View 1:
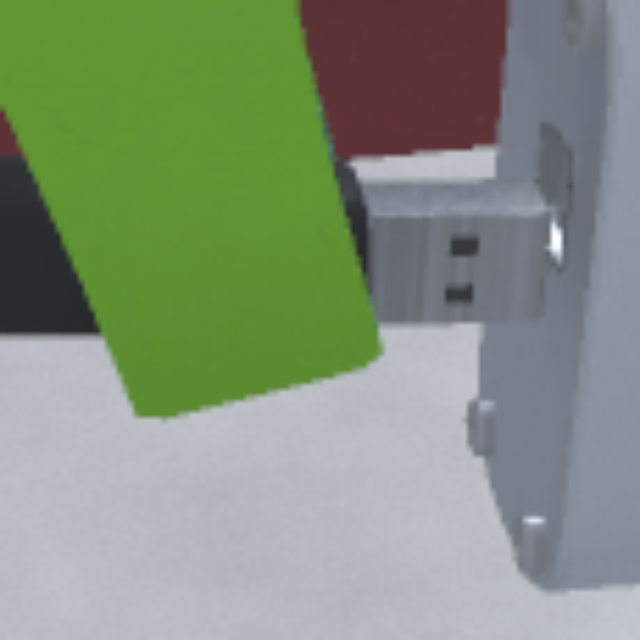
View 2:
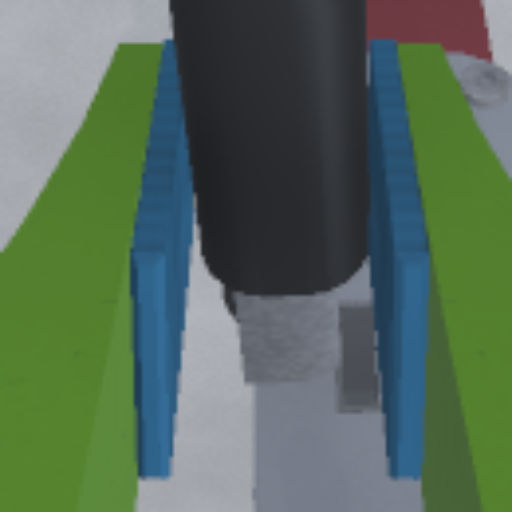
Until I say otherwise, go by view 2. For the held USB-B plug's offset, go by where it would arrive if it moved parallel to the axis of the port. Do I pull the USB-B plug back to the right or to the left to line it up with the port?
right
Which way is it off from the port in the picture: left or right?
Left
